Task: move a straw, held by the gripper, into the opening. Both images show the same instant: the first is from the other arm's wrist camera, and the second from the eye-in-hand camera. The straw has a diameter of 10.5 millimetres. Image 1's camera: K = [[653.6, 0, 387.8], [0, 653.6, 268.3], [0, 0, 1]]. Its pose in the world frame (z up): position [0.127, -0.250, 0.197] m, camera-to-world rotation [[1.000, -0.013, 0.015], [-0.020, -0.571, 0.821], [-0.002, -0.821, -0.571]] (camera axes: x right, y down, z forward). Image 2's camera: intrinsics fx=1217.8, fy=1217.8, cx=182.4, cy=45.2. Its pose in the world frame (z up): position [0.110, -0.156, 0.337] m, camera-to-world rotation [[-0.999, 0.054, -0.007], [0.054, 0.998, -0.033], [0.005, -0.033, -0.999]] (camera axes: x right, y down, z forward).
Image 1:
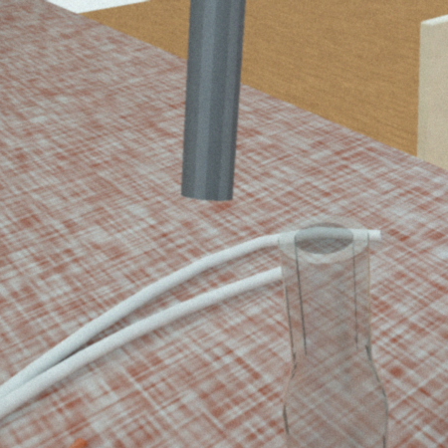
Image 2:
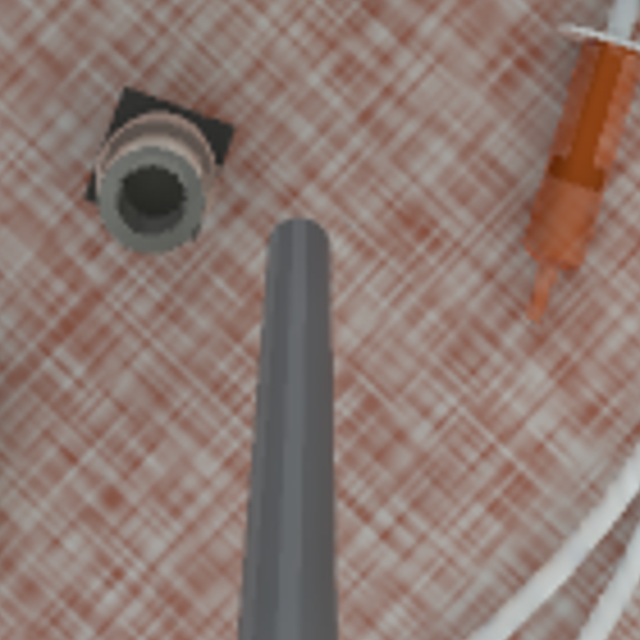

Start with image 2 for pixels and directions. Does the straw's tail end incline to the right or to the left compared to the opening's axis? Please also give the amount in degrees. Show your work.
Leading end at [299, 245]
50 mm back along its center line: [293, 434]
If it were straight, that would be at [338, 296]
The difference has a component of 42.2 px to the left
At about 7.77 px/mm, that's 42.2 / 7.77 = 5.4 mm
Its tail end leans asin(5.4 / 50) = 6° that way, so its leading end points to the right
Answer: Left, 6°
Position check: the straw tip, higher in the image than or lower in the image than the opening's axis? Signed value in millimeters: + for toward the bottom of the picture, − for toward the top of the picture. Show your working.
Leading end at [299, 245], opening at [151, 200]
Gap along the axis ≈ 5.2 mm
Pushed straight in, it lands at [296, 241]
Its miss has a component of 41.0 px toward the bottom of the picture
Scale that way ≈ 5.82 px/mm
Offset = 41.0 / 5.82 = 7.0 mm
Answer: 7.0
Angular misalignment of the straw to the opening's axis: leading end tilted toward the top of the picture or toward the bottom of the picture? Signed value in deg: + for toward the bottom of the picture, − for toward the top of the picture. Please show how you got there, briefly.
Leading end at [299, 245]
50 mm back along its center line: [293, 434]
If it were straight, that would be at [338, 296]
The difference has a component of 145.0 px toward the bottom of the picture
At about 7.84 px/mm, that's 145.0 / 7.84 = 18.5 mm
Its tail end leans asin(18.5 / 50) = 22° that way, so its leading end points toward the top of the picture
Answer: -22
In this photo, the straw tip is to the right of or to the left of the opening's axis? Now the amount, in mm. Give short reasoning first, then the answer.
Leading end at [299, 245], opening at [151, 200]
Gap along the axis ≈ 5.2 mm
Pushed straight in, it lands at [296, 241]
Its miss has a component of 144.7 px to the right
Scale that way ≈ 5.79 px/mm
Offset = 144.7 / 5.79 = 25.0 mm
Answer: Right, 25.0 mm
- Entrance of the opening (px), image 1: [323, 237]
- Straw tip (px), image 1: [207, 196]
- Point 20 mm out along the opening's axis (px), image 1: [317, 146]
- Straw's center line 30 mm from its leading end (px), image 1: [215, 46]
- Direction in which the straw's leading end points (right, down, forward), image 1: [-0.12, 0.97, 0.23]
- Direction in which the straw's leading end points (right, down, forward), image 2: [0.10, -0.34, 0.94]
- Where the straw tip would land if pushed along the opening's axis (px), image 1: [211, 218]
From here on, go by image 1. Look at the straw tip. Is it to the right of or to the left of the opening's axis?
Left
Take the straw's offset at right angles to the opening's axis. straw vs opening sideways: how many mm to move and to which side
22.5 mm, right
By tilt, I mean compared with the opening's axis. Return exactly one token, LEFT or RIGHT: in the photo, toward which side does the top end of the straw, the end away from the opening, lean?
RIGHT
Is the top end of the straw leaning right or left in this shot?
Right.
